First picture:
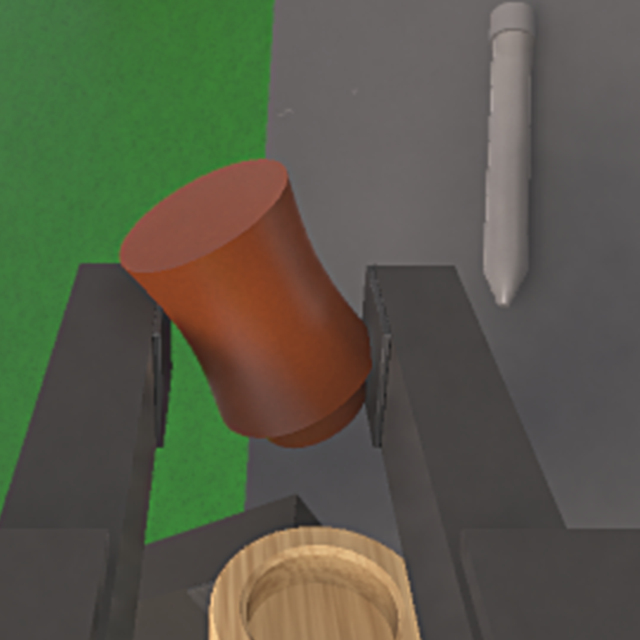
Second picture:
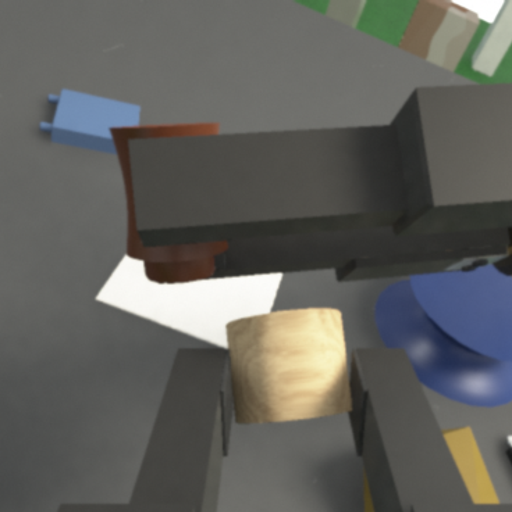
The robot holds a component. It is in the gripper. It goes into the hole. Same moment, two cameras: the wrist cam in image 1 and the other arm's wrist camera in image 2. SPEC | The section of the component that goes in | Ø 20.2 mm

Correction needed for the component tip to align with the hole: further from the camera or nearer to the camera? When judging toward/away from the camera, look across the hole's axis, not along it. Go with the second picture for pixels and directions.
further
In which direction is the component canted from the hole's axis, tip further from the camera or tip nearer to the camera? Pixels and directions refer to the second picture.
further
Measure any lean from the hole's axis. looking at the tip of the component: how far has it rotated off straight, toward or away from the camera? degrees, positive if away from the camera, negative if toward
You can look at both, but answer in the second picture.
+27°
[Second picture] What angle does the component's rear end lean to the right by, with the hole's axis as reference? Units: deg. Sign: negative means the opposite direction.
2
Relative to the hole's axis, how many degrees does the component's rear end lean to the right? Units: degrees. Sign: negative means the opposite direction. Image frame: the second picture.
2
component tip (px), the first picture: (315, 406)
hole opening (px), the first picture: (322, 607)
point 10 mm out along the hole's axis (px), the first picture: (325, 558)
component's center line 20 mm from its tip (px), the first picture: (262, 317)
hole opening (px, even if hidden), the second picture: (282, 318)
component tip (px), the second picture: (180, 274)
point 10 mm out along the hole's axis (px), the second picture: (278, 285)
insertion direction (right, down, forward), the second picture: [0.11, 0.99, -0.10]
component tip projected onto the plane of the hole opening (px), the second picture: (185, 327)
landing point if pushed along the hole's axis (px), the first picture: (310, 477)
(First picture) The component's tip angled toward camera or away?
away
